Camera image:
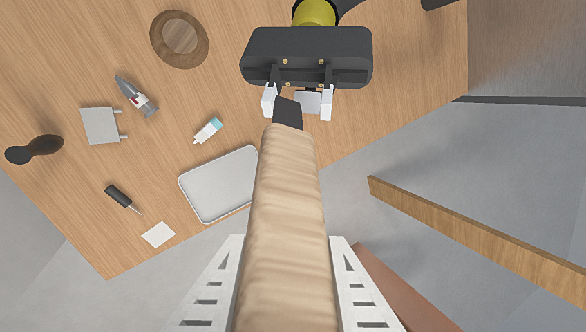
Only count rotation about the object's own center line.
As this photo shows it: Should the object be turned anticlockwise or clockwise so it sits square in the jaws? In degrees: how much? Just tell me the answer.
anticlockwise, 18.3°
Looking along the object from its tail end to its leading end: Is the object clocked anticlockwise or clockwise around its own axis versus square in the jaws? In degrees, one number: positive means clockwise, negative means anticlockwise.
18.3
